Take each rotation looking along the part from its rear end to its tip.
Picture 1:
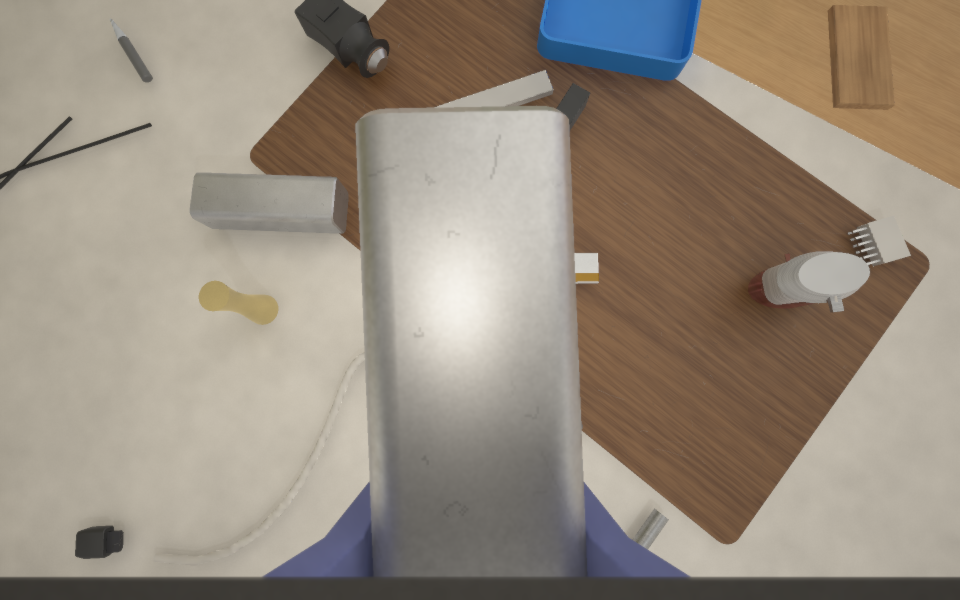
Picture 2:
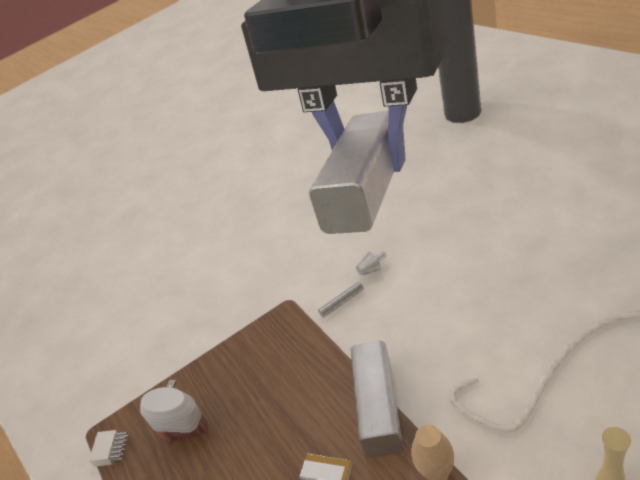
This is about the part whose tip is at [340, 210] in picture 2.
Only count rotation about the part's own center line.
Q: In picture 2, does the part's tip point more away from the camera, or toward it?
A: Toward

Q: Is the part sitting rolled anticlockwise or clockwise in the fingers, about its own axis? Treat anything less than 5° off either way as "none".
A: none
